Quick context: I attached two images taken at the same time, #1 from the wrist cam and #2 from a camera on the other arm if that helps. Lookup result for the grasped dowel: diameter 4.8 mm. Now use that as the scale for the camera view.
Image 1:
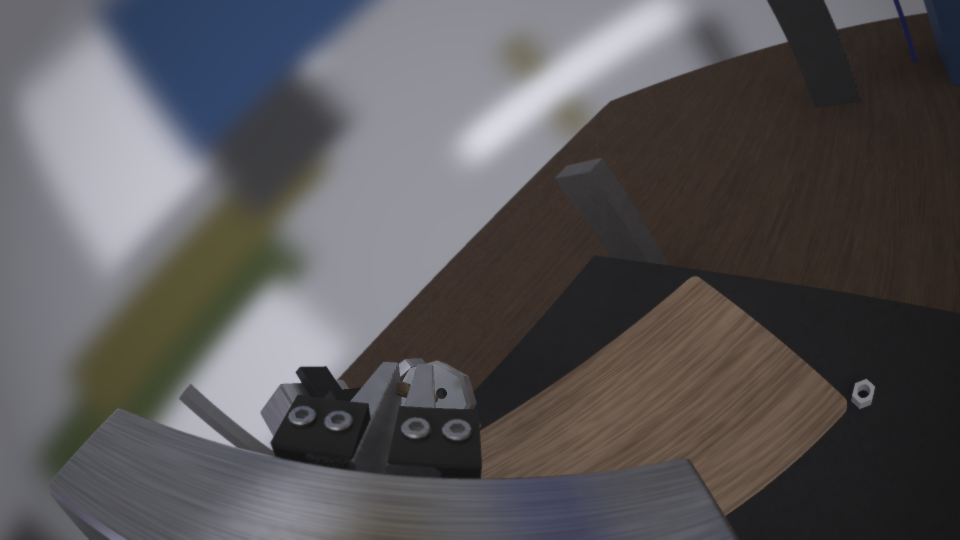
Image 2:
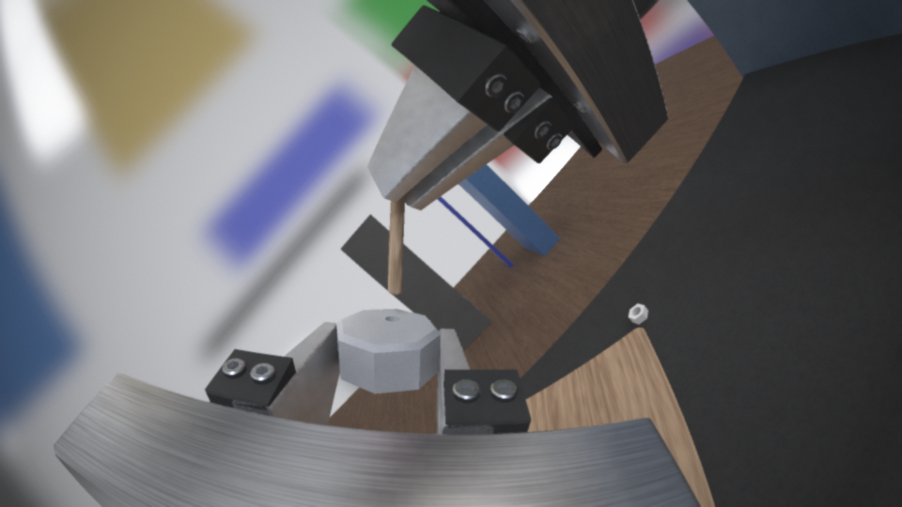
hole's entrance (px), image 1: [441, 393]
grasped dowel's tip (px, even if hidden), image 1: [432, 398]
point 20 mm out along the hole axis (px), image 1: [428, 393]
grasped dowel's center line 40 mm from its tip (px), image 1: [404, 389]
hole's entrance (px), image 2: [392, 318]
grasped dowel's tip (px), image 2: [395, 293]
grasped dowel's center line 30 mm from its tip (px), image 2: [397, 203]
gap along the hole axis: 10.0 mm
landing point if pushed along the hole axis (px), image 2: [394, 321]
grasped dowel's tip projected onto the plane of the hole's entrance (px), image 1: [439, 398]

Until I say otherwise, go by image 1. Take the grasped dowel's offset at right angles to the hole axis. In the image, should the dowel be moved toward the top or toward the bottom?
Top

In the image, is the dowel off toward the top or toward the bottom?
Bottom

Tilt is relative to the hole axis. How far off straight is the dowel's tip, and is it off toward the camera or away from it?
4°, away from the camera

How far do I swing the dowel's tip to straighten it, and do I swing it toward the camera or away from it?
4°, toward the camera

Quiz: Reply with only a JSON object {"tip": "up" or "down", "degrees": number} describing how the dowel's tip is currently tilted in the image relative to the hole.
{"tip": "down", "degrees": 5}

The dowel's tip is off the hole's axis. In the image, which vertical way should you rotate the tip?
Up

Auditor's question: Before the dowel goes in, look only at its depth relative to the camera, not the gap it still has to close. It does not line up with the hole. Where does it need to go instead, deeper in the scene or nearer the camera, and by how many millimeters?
Nearer the camera, 1.1 mm

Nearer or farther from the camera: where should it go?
nearer

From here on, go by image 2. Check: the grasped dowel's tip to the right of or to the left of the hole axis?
right

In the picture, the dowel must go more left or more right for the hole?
More left
